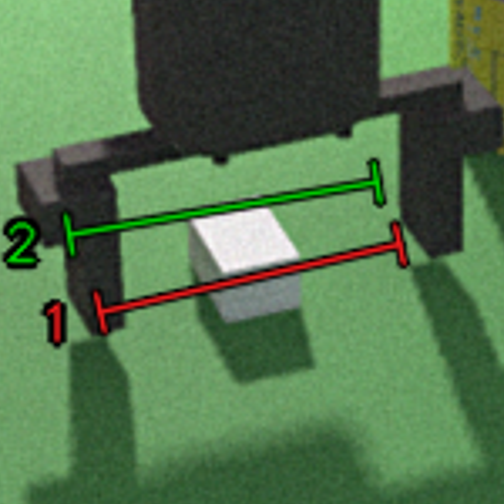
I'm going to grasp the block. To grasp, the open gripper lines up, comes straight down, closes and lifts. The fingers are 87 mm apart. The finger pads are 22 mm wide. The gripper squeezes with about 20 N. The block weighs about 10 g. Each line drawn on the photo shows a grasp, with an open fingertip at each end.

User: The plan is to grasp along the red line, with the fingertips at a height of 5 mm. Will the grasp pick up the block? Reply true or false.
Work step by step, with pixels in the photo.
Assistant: Open fingertips: [100, 312] and [399, 244]
Way in: clear.
The fingers overlap it by 11 mm from their tips.
Width at the pads: 21 mm
Once gripped, the pads press on it head-on.
Weight: about 10 g
Center of mass: [243, 258], 7 mm horizontally from the middle of where it's gripped
The pads can hold that.
Answer: true
